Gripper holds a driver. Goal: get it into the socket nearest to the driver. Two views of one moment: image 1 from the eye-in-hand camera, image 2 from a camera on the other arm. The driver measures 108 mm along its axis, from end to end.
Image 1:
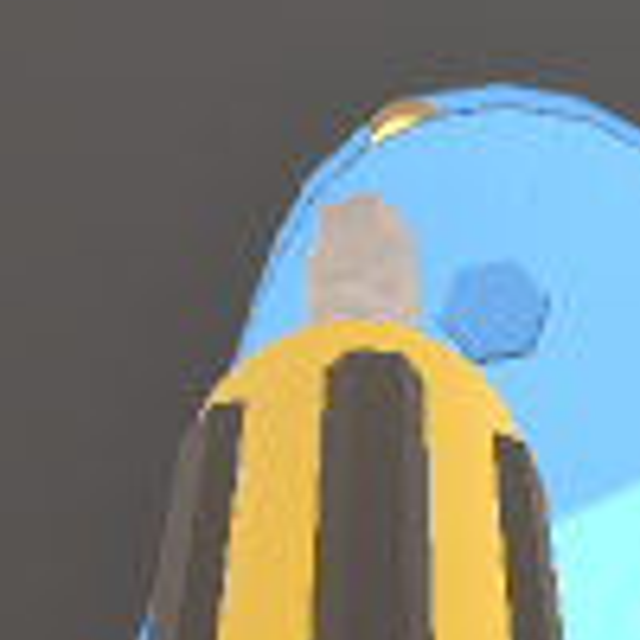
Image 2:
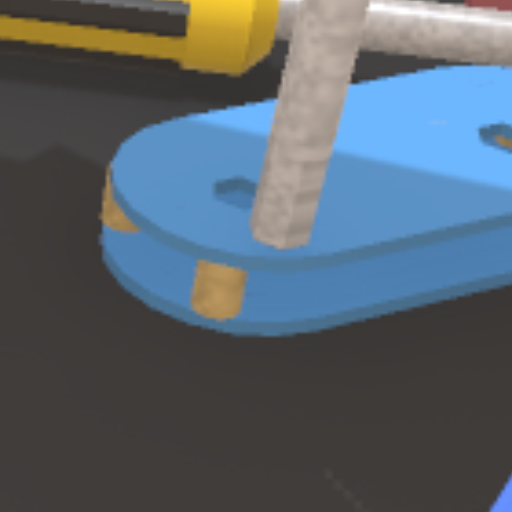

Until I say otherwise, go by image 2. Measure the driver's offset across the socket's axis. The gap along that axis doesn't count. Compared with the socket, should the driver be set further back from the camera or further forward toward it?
Further back
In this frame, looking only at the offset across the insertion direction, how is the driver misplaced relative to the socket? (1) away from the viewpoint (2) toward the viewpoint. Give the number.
2
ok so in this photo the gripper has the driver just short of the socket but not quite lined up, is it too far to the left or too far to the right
too far to the right
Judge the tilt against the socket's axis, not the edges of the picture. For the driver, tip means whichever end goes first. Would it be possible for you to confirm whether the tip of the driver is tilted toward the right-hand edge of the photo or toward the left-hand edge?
It is tilted toward the left-hand edge.
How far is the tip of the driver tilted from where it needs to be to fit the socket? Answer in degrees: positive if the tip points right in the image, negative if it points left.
-3°
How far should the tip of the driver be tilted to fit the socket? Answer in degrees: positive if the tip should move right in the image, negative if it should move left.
+3°
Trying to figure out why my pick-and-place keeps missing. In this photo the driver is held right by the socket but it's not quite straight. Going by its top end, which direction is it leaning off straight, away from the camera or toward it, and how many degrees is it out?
Away from the camera, 2°
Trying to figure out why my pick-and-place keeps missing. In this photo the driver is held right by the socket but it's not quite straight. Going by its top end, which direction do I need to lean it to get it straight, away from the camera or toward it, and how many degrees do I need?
Toward the camera, 2°
